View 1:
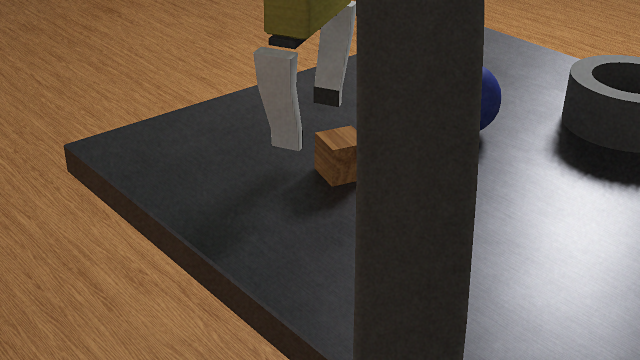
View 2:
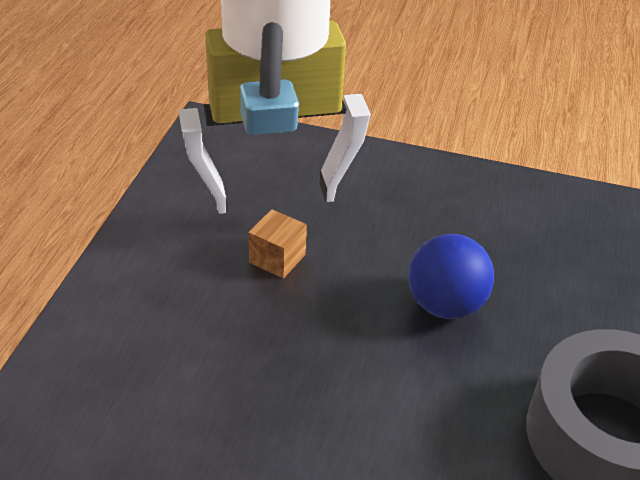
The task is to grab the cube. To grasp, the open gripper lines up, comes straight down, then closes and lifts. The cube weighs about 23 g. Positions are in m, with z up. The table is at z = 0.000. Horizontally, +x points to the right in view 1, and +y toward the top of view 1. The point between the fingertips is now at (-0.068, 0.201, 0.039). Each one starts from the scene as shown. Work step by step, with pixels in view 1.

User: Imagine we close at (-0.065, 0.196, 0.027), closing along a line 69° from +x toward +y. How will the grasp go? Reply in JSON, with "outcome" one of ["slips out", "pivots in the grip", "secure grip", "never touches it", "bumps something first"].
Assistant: Open fingertips: (293, 160) and (330, 119)
Their height above the table: 0.027 m
Way in: clear.
The fingers overlap it by 0.007 m from their tips.
They meet a corner or a slope.
That's too steep for friction to hold.
Answer: {"outcome": "slips out"}

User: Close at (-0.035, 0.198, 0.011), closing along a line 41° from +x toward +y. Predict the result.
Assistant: Open fingertips: (311, 169) and (381, 141)
Their height above the table: 0.011 m
Way in: clear.
The fingers overlap it by 0.022 m from their tips.
Width at the pads: 0.037 m
Once gripped, the pads press on it head-on.
Weight: about 23 g
Center of mass: (341, 155), 0.007 m horizontally from the middle of where it's gripped
The pads can hold that.
Answer: It's held firmly, and lifts cleanly.

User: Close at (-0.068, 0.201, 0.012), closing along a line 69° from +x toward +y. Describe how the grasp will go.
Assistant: Open fingertips: (288, 174) and (325, 132)
Their height above the table: 0.012 m
Way in: clear.
The fingers overlap it by 0.022 m from their tips.
They meet a corner or a slope.
That's too steep for friction to hold.
Answer: It slips out as the fingers close.

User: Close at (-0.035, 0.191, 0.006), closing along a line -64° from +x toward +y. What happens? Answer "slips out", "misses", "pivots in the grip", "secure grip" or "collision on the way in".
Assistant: Open fingertips: (326, 144) and (371, 186)
Their height above the table: 0.006 m
Way in: clear.
The fingers overlap it by 0.027 m from their tips.
Width at the pads: 0.033 m
Once gripped, the pads press on it head-on.
Weight: about 23 g
Center of mass: (341, 155), 0.009 m horizontally from the middle of where it's gripped
The pads can hold that.
Answer: secure grip

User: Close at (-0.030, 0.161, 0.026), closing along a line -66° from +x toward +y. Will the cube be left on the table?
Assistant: Open fingertips: (333, 139) and (379, 185)
Their height above the table: 0.026 m
Way in: a finger hits the cube at (320, 133).
Answer: Yes

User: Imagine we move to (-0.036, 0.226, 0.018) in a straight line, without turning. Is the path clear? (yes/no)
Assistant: Path of the gripper's tip: (308, 123) to (345, 132)
Height above the table: 0.039 m to 0.018 m
After 0.028 m, a finger hits the cube at (327, 144).
Answer: no

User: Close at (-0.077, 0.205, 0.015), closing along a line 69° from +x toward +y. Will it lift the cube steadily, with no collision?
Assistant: Open fingertips: (278, 167) and (316, 127)
Their height above the table: 0.015 m
Way in: clear.
Between the pads: nothing. They close 0.005 m to the side of it.
Answer: No.

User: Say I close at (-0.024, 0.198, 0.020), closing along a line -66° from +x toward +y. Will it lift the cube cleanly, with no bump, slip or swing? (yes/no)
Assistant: Open fingertips: (339, 126) and (383, 168)
Their height above the table: 0.020 m
Way in: clear.
The fingers overlap it by 0.014 m from their tips.
Width at the pads: 0.033 m
Once gripped, the pads press on it head-on.
Weight: about 23 g
Center of mass: (341, 155), 0.014 m horizontally from the middle of where it's gripped
The pads can hold that.
Answer: yes
